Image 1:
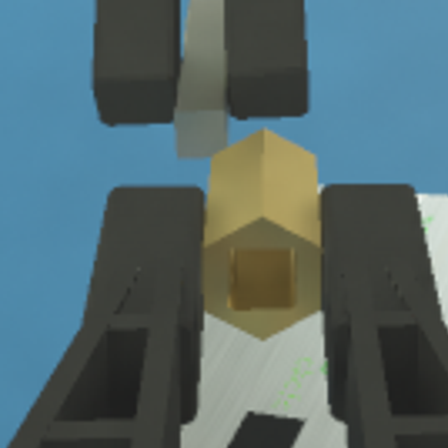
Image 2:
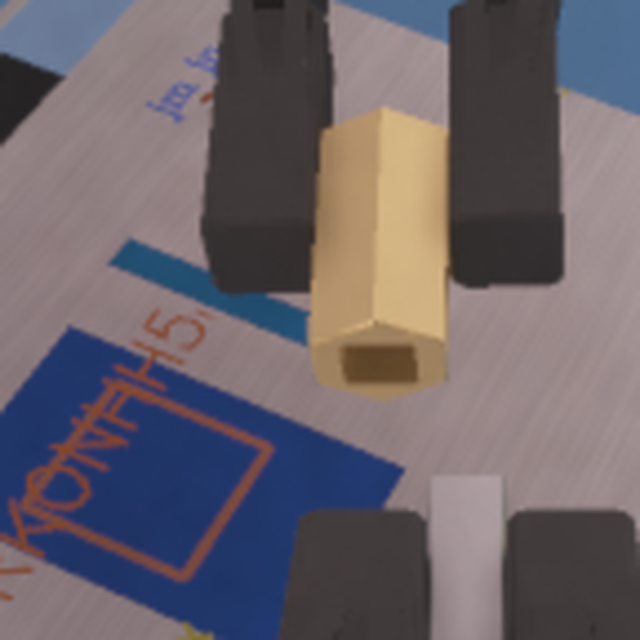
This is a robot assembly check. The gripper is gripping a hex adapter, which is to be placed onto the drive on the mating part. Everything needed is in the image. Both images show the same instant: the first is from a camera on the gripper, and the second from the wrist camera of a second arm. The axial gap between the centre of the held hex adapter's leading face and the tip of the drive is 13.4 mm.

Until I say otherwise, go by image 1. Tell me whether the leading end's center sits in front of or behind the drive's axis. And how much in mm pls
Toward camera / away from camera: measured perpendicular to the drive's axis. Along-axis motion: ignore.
0.4 mm in front
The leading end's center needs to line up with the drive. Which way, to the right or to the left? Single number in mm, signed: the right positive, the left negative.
-7.8
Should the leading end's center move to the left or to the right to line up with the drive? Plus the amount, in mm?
7.8 mm left
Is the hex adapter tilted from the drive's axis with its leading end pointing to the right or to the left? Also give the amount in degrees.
1° right
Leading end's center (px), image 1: (264, 182)
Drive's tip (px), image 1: (200, 134)
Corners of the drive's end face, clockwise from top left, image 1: (173, 112), (225, 109), (227, 156), (176, 159)
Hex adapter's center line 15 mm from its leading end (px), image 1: (263, 240)
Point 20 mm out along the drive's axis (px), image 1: (194, 210)
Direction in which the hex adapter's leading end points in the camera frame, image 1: [-0.02, -0.24, 0.97]
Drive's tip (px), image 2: (466, 495)
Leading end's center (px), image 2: (379, 364)
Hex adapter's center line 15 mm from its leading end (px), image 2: (384, 226)
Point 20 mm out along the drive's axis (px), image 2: (466, 302)
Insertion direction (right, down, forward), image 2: [0.00, 0.78, -0.63]
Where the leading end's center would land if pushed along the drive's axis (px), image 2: (375, 496)
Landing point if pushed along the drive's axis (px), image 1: (263, 133)
